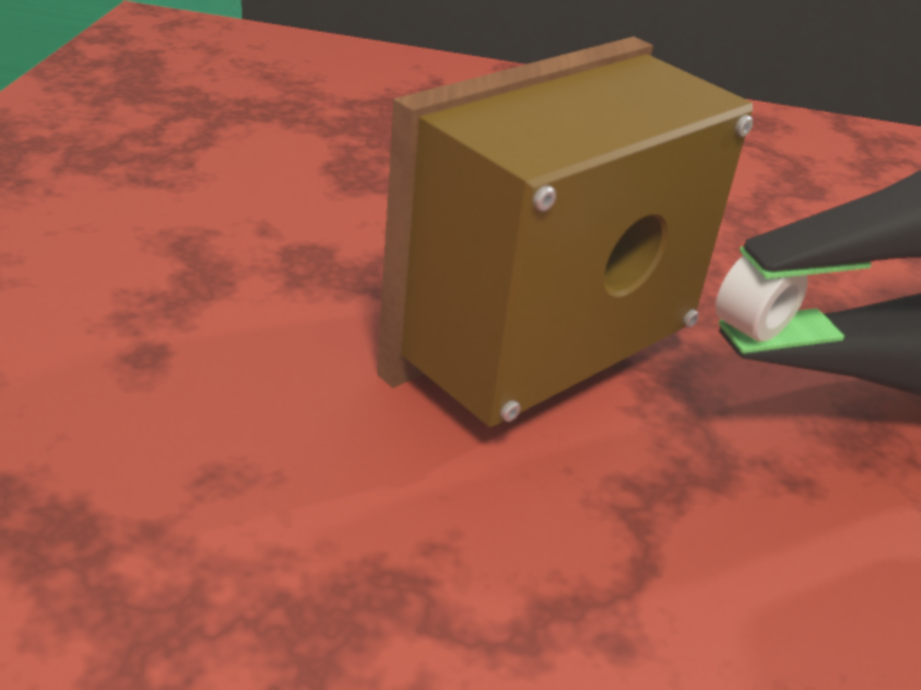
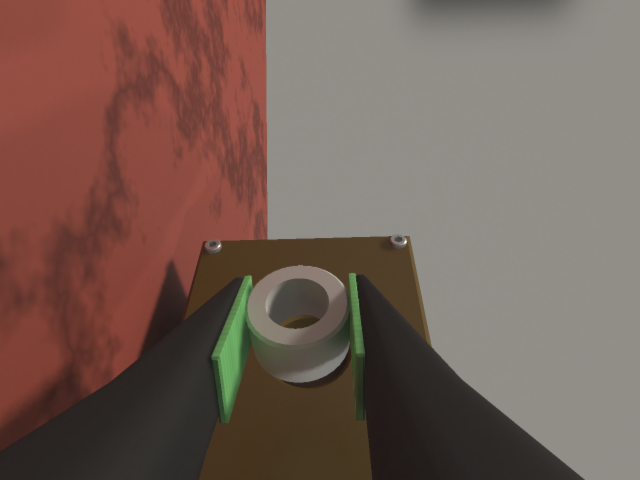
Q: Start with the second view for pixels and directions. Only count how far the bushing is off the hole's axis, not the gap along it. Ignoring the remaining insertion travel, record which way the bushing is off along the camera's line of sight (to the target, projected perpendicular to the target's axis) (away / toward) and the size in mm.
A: Toward, 15.4 mm
